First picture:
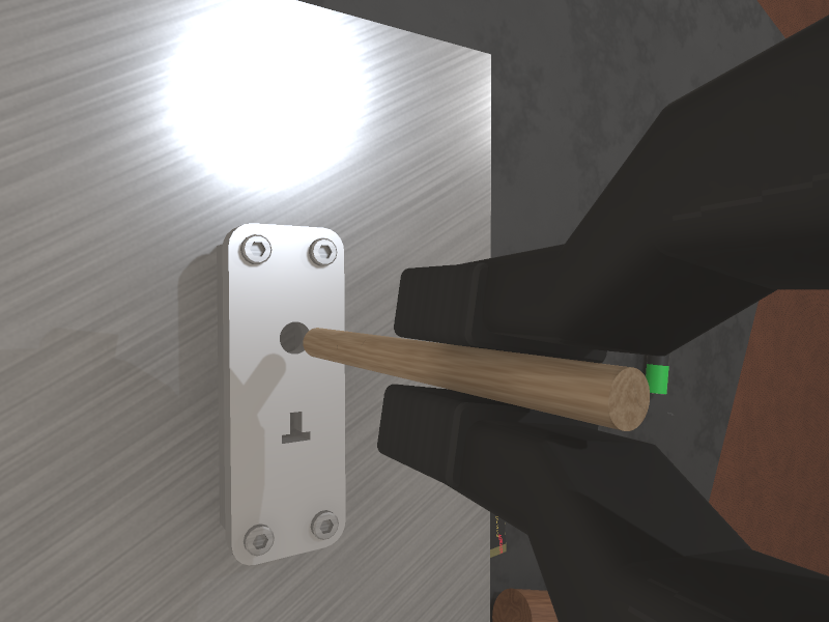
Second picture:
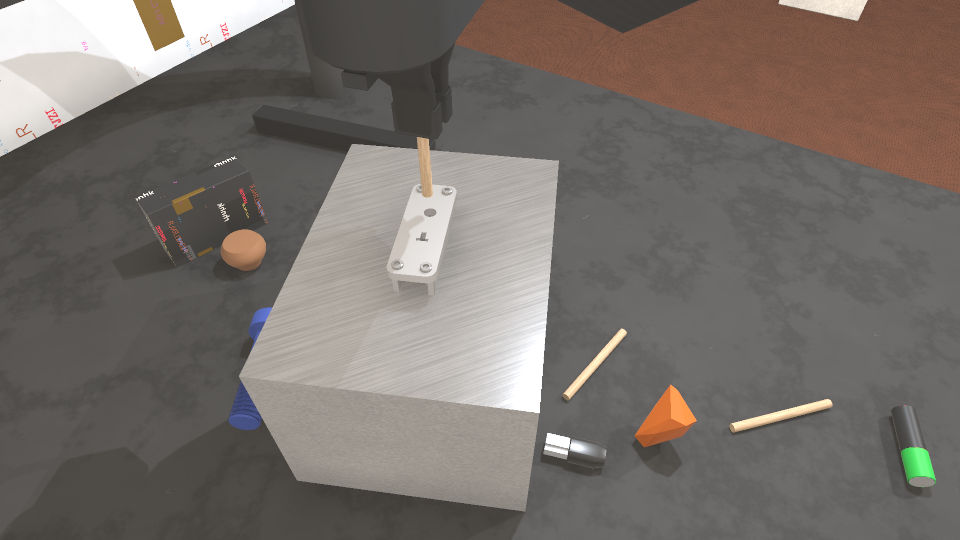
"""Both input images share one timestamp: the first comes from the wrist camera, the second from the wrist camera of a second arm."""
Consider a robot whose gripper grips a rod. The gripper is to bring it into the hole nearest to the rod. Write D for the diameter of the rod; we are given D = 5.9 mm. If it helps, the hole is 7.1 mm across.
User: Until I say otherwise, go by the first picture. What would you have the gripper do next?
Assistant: It's lined up and straight, so push it straight in.
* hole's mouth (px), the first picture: [295, 338]
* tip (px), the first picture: [317, 342]
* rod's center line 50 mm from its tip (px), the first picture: [472, 370]
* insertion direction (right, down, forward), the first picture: [-0.53, -0.02, 0.85]
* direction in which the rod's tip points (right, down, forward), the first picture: [-0.53, -0.02, 0.85]
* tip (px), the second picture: [427, 194]
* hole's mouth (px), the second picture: [430, 212]
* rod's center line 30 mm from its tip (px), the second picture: [423, 148]
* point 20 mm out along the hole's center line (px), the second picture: [427, 184]
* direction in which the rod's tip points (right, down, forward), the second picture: [0.00, 0.68, 0.74]
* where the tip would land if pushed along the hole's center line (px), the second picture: [429, 212]
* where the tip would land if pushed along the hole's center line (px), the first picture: [293, 338]
